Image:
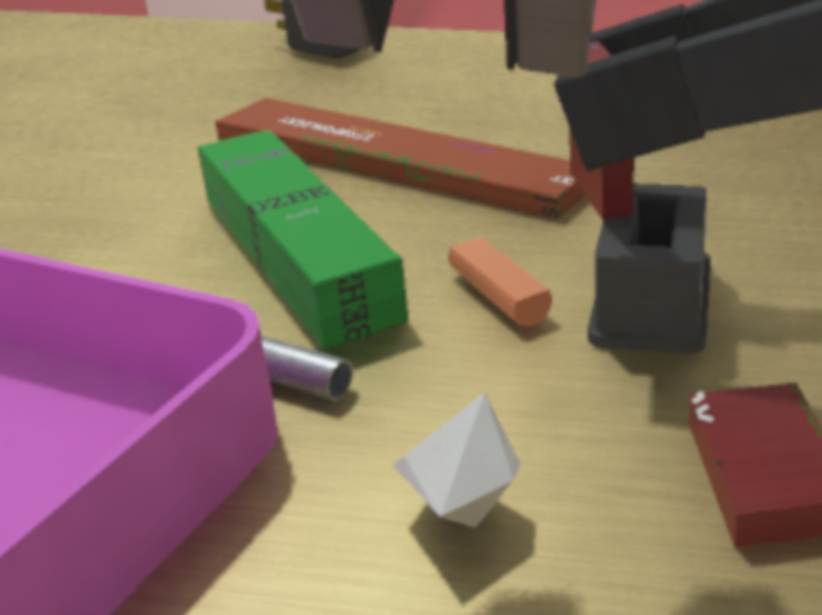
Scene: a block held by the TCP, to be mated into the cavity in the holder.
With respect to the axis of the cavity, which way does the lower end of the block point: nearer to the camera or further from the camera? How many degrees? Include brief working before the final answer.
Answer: Lower end at (601, 193)
10 mm back along its center line: (600, 161)
If it were straight, that would be at (600, 159)
The difference has a component of 1.9 px nearer to the camera
At about 1.57 px/mm, that's 1.9 / 1.57 = 1.2 mm
Its back end leans asin(1.2 / 10) = 7° that way, so its lower end points further from the camera
Answer: 7° further
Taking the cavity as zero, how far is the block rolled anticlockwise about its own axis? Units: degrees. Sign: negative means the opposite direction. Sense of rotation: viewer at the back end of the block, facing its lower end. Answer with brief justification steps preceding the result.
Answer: Across its lower end, its midline runs from (585, 196) to (616, 189)
Matched to the cavity, that would run from (584, 192) to (617, 194)
So it's rolled about 28° anticlockwise
Answer: +28
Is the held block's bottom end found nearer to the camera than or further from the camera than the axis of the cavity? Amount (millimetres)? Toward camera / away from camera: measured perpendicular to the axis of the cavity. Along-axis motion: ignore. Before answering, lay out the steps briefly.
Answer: Lower end at (601, 193), cavity at (654, 219)
Gap along the axis ≈ 2.8 mm
Pushed straight in, it lands at (601, 202)
Its miss has a component of 16.6 px further from the camera
Scale that way ≈ 1.72 px/mm
Offset = 16.6 / 1.72 = 9.7 mm
Answer: 9.7 mm further
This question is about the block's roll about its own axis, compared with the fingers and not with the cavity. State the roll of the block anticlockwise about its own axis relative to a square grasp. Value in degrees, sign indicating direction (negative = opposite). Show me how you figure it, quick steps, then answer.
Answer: Across its lower end, its midline runs from (585, 196) to (616, 189)
Square in the fingers, that would run from (584, 192) to (617, 194)
So it's rolled about 28° anticlockwise
Answer: +28
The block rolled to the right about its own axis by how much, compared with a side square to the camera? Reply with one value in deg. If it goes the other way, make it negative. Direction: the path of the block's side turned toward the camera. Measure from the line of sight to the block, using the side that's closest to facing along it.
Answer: +21
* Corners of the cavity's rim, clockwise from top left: (638, 195), (677, 197), (671, 245), (628, 243)
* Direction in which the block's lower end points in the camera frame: [0.00, 0.83, 0.55]
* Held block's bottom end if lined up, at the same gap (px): (654, 209)
